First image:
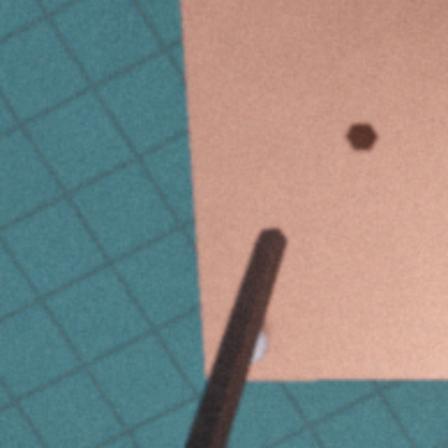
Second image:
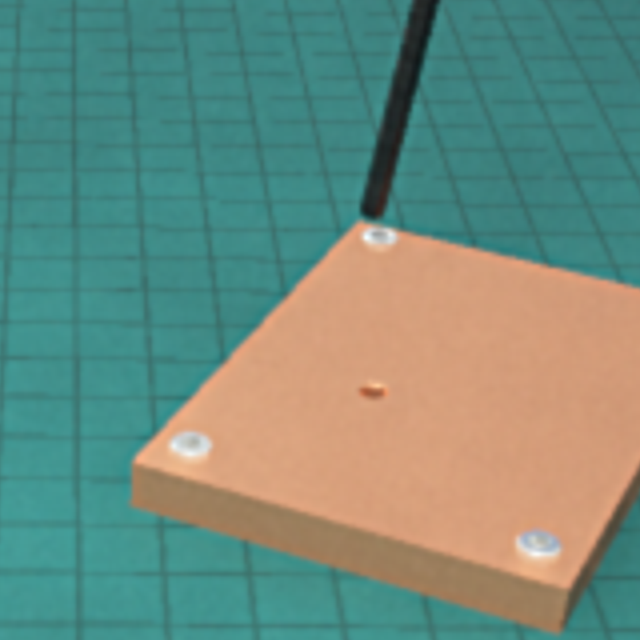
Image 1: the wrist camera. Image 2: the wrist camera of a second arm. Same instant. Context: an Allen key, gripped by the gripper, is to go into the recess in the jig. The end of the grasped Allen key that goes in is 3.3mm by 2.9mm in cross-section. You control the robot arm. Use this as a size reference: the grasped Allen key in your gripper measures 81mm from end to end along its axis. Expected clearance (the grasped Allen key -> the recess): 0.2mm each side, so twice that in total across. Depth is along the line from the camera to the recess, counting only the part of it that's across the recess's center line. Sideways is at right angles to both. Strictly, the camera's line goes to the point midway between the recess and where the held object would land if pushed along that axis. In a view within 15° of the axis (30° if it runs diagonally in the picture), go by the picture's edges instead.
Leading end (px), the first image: (271, 240)
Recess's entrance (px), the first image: (361, 137)
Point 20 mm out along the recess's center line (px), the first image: (315, 224)
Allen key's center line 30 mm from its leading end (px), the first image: (207, 439)
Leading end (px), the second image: (371, 214)
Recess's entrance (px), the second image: (372, 391)
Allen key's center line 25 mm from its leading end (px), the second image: (418, 30)
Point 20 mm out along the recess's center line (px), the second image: (388, 255)
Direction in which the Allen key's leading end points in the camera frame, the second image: [-0.15, 0.76, 0.63]
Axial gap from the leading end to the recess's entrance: 25 mm
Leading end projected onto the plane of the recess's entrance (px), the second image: (353, 382)
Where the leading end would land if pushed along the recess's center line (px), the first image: (334, 130)
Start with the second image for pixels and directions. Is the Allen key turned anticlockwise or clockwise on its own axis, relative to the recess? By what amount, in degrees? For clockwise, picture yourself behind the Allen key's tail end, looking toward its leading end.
Anticlockwise, 1.3°
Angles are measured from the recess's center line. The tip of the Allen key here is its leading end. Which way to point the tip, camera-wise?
Toward the camera.
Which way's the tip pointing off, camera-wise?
Away from the camera.
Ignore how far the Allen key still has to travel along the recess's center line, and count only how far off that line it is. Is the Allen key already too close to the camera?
No
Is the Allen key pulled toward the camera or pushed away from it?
pushed
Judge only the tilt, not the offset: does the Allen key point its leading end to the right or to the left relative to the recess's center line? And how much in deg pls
Left, 7.4°
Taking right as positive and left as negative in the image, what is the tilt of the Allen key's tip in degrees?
-7.4°
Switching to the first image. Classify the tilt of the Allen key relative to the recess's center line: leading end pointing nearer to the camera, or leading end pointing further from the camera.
Further
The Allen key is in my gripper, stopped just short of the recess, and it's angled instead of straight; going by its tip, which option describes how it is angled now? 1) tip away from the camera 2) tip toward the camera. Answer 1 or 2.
1
